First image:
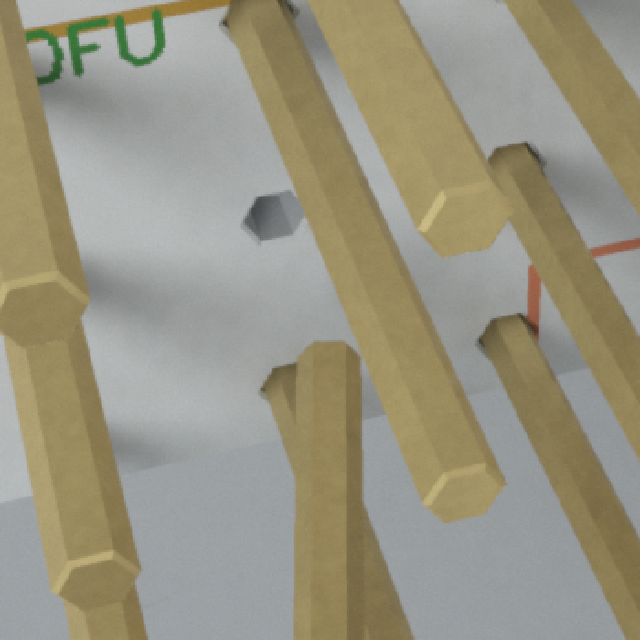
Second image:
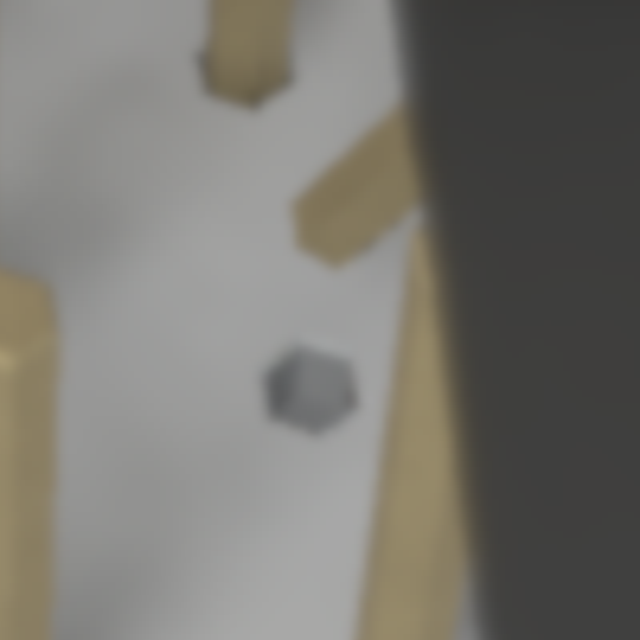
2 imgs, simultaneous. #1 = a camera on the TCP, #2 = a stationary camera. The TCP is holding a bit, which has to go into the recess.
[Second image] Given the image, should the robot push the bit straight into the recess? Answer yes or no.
No. Swing the bit's rear end 17° to the left and 11° further from the camera, pivoting on its leading end. Then slide it straight in.
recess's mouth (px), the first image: (276, 218)
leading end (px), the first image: (329, 353)
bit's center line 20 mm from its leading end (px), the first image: (329, 593)
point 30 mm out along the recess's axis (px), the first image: (376, 475)
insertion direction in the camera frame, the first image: [-0.26, -0.64, 0.73]
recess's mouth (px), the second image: (312, 386)
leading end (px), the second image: (330, 225)
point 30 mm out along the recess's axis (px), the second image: (346, 90)
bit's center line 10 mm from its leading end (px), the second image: (395, 167)
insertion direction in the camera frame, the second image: [-0.09, 0.67, 0.74]
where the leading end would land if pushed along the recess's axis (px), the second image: (312, 386)
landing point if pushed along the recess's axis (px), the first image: (276, 218)
